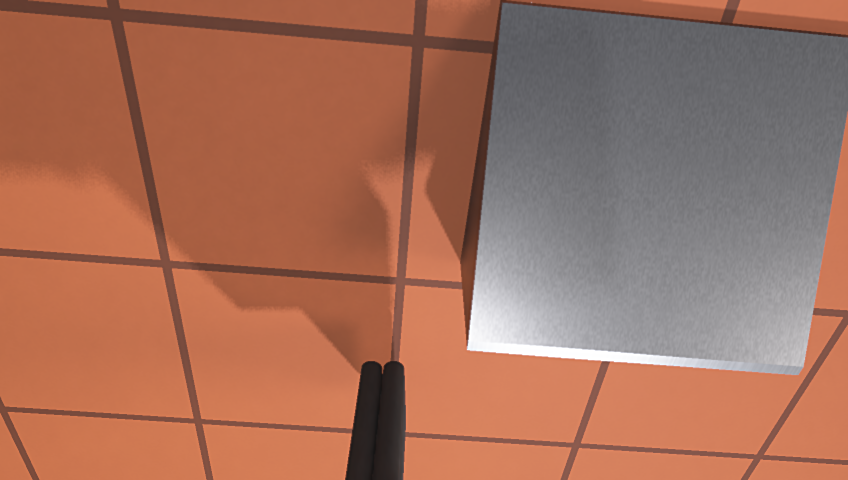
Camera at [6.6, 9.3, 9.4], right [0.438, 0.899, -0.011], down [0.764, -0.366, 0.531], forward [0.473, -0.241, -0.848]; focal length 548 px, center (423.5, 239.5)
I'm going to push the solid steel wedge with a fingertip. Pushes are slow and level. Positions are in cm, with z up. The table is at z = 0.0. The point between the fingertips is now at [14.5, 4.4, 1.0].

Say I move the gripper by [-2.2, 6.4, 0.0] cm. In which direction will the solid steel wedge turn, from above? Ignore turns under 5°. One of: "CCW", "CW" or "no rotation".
CW
